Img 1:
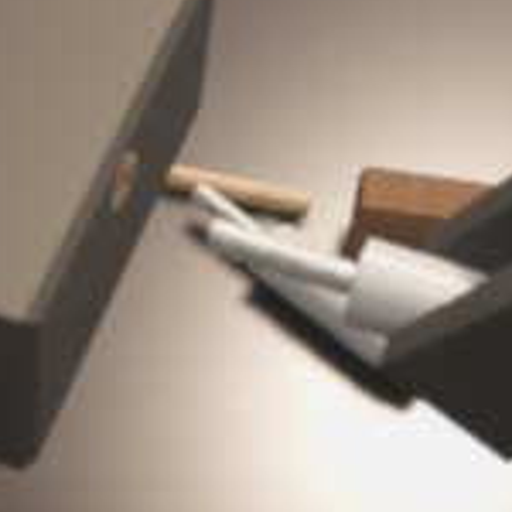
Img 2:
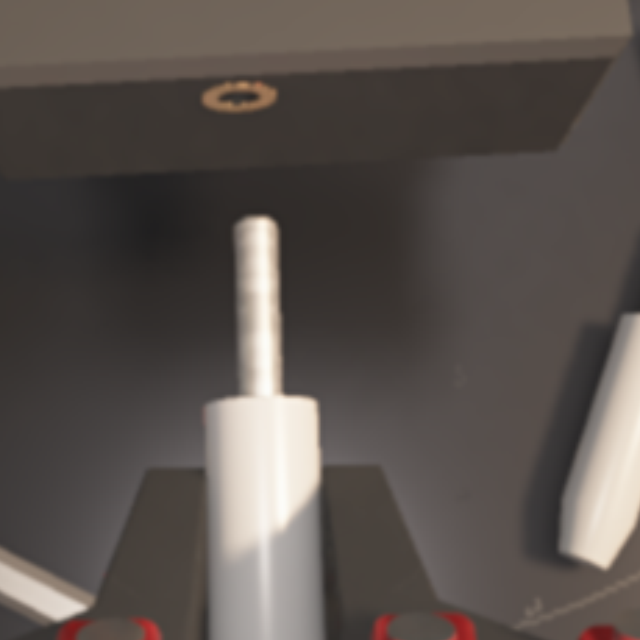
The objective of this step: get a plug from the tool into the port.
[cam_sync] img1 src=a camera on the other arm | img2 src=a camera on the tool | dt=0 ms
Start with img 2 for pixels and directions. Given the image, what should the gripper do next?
Move the plug 0.10 cm to the left and 0.59 cm nearer to the camera. Then slide it straight in.
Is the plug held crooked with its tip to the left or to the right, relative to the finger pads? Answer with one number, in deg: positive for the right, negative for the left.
-1
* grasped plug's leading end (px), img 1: (208, 233)
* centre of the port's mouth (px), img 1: (123, 180)
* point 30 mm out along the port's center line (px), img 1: (375, 257)
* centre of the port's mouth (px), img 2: (239, 97)
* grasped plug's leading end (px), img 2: (255, 220)
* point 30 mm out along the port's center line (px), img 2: (255, 411)
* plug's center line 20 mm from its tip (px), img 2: (261, 427)
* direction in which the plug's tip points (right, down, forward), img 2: [-0.03, -0.94, 0.33]
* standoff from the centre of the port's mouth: 1.07 cm
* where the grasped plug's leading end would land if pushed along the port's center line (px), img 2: (250, 117)
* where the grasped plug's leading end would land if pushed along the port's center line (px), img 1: (123, 207)
